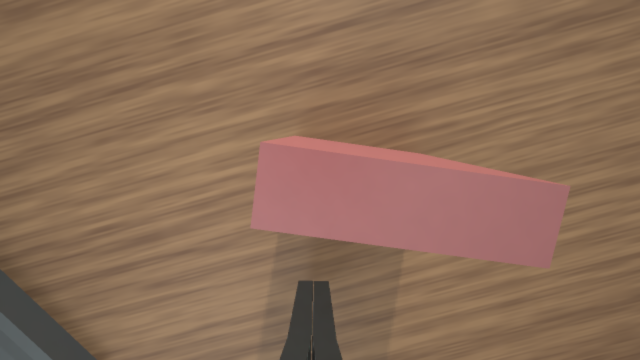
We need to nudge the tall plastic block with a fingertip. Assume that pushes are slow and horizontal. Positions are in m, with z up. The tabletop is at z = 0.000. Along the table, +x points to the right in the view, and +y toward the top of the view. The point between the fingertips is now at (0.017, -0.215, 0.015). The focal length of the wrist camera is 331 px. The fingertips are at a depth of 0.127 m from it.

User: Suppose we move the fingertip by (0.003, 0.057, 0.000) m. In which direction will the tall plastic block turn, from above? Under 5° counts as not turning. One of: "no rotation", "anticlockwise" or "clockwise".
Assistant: clockwise
